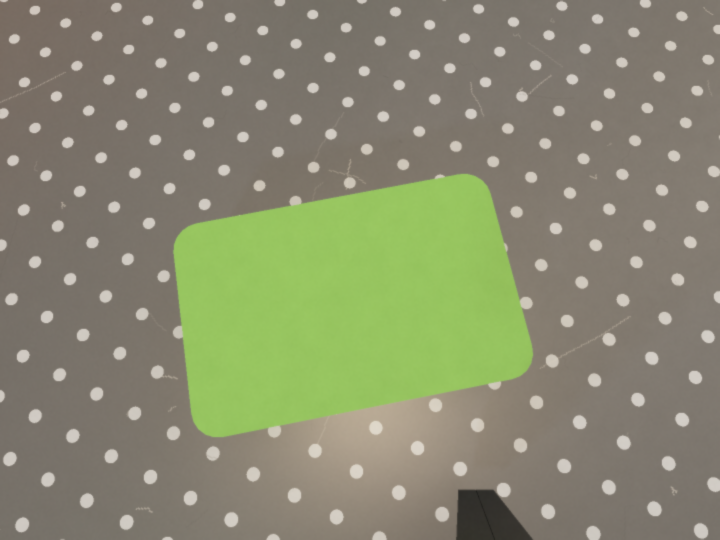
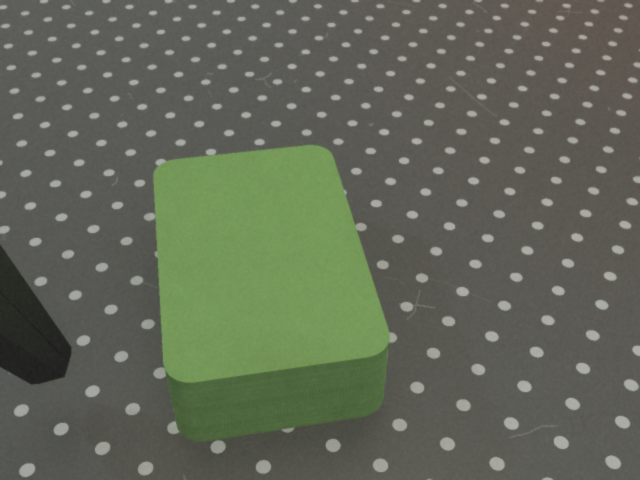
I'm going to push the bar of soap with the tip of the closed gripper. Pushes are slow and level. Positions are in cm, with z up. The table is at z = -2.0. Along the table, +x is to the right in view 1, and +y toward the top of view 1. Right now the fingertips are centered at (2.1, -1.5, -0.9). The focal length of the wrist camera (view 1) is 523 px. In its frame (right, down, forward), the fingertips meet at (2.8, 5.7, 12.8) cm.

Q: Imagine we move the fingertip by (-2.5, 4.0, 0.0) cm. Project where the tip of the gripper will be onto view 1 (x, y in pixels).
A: (370, 340)

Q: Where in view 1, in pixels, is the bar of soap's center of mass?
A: (349, 306)

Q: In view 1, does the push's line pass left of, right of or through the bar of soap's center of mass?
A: Through it

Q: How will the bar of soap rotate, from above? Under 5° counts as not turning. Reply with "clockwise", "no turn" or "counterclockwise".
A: no turn

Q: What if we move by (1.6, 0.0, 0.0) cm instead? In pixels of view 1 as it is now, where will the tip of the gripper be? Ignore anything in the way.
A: (539, 503)
